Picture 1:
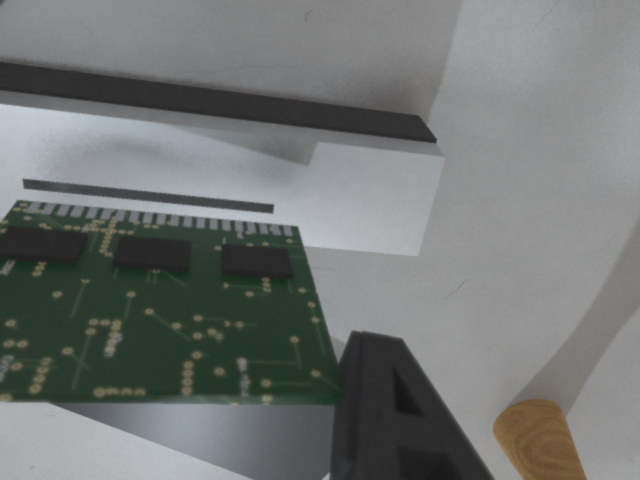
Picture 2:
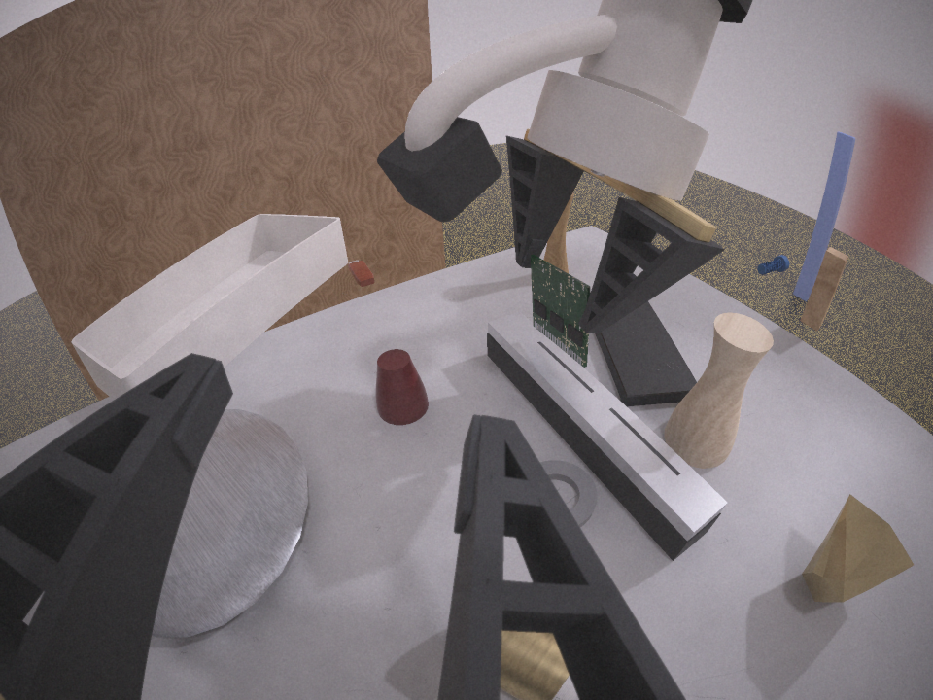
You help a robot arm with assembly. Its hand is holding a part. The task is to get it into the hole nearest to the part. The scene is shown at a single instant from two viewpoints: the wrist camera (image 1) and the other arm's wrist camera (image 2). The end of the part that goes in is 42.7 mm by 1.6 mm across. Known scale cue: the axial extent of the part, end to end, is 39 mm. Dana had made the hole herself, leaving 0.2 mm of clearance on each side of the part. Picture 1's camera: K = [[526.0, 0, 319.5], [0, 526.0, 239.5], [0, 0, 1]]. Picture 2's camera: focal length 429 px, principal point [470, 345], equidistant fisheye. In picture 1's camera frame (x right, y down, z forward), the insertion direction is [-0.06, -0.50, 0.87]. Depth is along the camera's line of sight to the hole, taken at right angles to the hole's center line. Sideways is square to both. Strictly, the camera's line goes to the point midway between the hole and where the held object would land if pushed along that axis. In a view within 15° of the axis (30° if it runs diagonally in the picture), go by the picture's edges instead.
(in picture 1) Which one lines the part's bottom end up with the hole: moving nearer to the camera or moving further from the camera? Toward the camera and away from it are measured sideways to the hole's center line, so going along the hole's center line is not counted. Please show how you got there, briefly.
Picture 1: leading end at [166, 217], hole at [152, 196]
Picture 2: leading end at [558, 345], hole at [564, 365]
Let g be the gap along the axis, d the offset away from picture 1's camera, and s the offset to the right in picture 1
s ≈ 3.5 mm
In picture 1 it looks 2.0 mm out along the axis: 0.48 g + 0.88 d - 0.03 s = 2.0
In picture 2 it looks 9.1 mm out along the axis: 0.77 g + 0.23 d + 0.6 s = 9.1
Solving: g = 10.0 mm, d = -3.1 mm
So: Further
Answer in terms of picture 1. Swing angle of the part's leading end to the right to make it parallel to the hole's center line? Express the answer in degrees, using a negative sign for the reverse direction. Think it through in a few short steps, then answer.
Leading end at [166, 217]
30 mm back along its center line: [145, 340]
If it were straight, that would be at [114, 342]
The difference has a component of 26.9 px to the right
At about 9.34 px/mm, that's 26.9 / 9.34 = 2.9 mm
Its tail end leans asin(2.9 / 30) = 6° that way, so its leading end points to the left
So: 6
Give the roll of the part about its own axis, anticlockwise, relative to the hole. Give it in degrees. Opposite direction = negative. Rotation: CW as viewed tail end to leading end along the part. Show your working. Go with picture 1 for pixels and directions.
Across its leading end, its midline runs from [20, 204] to [295, 229]
Matched to the hole, that would run from [20, 210] to [296, 223]
So it's rolled about 3° clockwise
So: -3
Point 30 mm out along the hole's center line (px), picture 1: [101, 297]
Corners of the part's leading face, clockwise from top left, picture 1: [19, 199], [296, 225], [294, 233], [20, 208]
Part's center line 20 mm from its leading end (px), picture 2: [558, 307]
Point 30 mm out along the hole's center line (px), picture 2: [570, 313]
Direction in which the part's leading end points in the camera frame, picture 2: [0.10, 0.84, 0.54]
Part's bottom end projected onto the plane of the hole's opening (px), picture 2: [556, 361]
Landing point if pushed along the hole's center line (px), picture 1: [177, 191]
